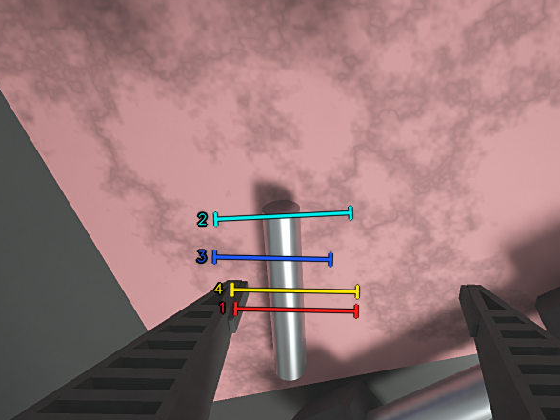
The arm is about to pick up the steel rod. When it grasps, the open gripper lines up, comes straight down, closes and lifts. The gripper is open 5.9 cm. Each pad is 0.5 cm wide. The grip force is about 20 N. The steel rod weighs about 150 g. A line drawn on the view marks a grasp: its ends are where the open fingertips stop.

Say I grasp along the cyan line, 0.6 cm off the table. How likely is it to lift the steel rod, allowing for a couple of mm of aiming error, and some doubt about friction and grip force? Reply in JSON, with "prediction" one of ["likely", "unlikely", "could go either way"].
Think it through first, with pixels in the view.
Open fingertips: (215, 219) and (350, 212)
Way in: clear.
The fingers overlap it by 1.0 cm from their tips.
Width at the pads: 1.6 cm
Once gripped, the pads press on it about 5° from head-on.
Weight: about 150 g
Center of mass: (286, 296), 4.2 cm horizontally from the middle of where it's gripped
The pads can hold that.
Answer: {"prediction": "likely"}
